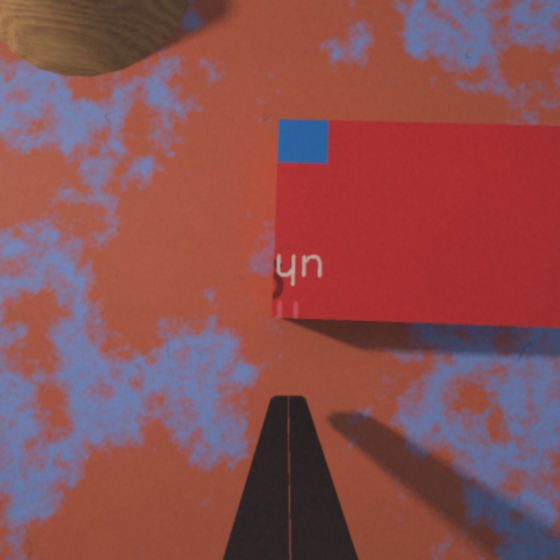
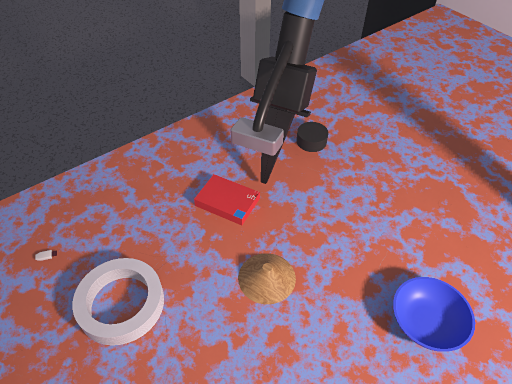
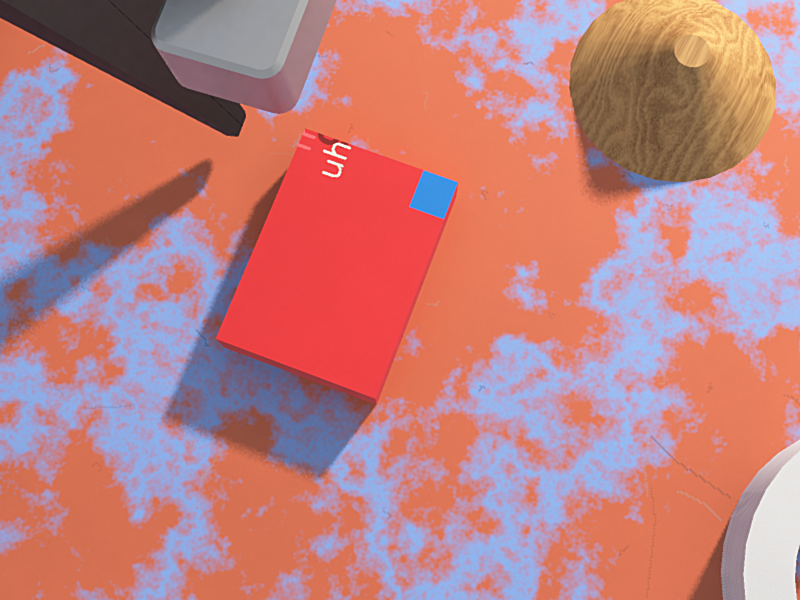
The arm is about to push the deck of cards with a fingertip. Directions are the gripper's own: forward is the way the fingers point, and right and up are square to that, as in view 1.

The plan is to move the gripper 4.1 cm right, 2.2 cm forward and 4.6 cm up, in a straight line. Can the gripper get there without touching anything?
No
